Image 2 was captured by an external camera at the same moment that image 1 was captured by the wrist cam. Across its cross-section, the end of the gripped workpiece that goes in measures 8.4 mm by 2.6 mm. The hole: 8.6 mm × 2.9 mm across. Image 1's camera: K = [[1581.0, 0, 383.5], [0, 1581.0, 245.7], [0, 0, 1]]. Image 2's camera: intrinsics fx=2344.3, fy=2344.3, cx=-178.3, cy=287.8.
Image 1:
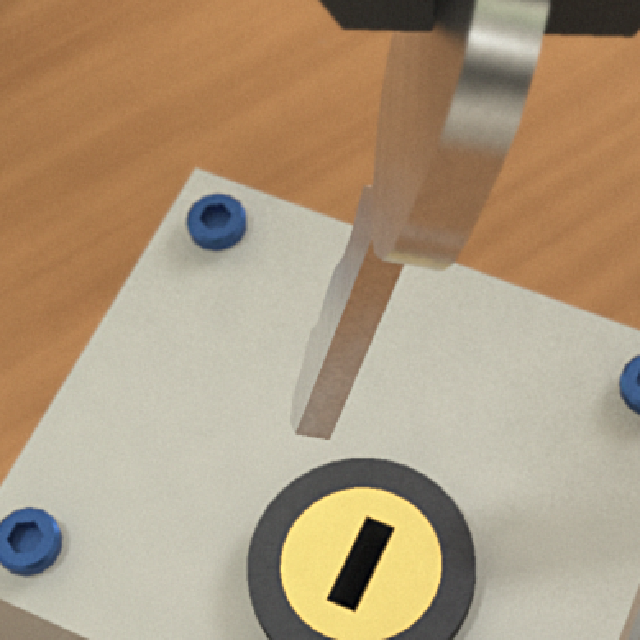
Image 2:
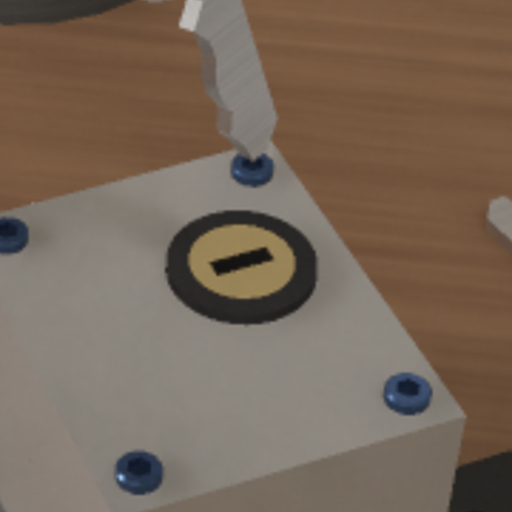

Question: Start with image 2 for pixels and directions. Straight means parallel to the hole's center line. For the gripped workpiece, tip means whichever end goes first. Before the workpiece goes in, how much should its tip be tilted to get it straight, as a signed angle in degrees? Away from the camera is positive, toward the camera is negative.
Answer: +4°
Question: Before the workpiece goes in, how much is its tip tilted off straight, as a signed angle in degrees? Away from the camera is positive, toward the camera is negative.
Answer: -4°
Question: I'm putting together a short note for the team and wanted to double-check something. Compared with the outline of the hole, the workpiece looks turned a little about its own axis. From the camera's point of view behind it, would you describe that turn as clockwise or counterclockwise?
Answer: Counterclockwise
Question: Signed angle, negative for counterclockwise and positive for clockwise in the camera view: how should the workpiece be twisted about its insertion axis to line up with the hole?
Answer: 21°
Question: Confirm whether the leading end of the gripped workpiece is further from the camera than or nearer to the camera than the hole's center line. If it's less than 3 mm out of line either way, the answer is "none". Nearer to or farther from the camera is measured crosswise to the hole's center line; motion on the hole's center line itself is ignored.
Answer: nearer
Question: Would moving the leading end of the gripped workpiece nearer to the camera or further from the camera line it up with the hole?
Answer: further
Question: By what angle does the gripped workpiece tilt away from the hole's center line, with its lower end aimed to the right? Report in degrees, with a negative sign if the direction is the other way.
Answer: 18
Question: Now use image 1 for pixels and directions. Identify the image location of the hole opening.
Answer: (361, 563)
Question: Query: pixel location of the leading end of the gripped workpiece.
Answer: (308, 412)
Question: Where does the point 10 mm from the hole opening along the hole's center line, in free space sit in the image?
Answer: (355, 521)
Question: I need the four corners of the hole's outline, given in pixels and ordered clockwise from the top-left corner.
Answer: (366, 515), (395, 527), (355, 613), (325, 600)
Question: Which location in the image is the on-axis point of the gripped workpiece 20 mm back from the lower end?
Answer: (370, 253)
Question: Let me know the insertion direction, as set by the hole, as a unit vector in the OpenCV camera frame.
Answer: [0.03, 0.52, 0.85]
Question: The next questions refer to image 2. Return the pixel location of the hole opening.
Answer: (241, 261)
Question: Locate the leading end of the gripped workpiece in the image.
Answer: (253, 152)
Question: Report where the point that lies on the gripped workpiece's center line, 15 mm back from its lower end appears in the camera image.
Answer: (223, 58)
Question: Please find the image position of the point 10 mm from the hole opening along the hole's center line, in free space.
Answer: (246, 207)
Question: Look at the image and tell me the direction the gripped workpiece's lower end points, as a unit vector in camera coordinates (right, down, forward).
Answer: [0.35, 0.74, 0.57]
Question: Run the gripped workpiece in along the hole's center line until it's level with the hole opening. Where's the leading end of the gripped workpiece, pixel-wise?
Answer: (241, 285)
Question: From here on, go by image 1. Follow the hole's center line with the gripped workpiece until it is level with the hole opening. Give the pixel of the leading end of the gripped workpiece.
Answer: (328, 526)
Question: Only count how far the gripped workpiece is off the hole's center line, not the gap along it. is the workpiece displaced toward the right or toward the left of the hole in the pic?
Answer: toward the left
